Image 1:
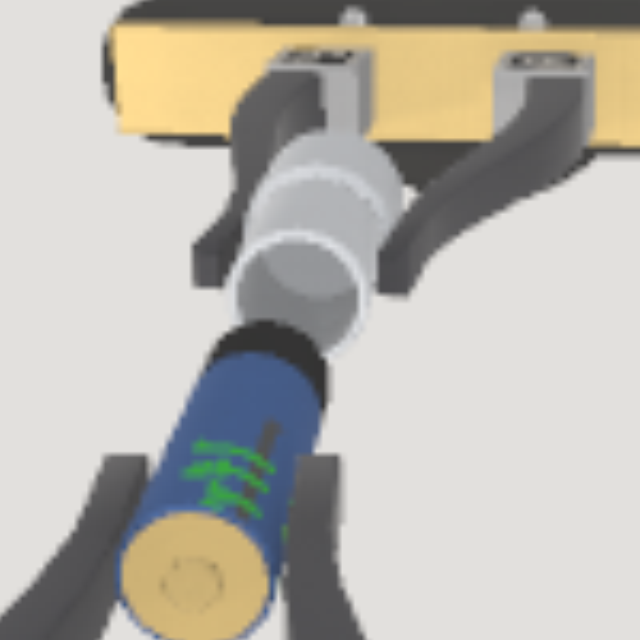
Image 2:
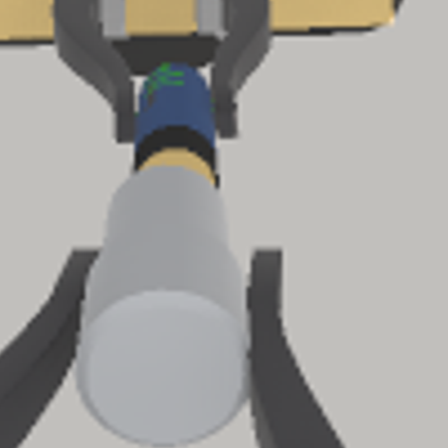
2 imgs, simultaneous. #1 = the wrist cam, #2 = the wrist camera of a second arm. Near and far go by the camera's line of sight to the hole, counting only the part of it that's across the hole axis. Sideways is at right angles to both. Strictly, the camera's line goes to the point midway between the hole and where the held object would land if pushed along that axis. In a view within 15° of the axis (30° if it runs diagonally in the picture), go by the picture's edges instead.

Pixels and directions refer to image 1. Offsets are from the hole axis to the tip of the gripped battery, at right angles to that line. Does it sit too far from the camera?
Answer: Yes.
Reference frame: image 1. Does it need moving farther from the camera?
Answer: No.
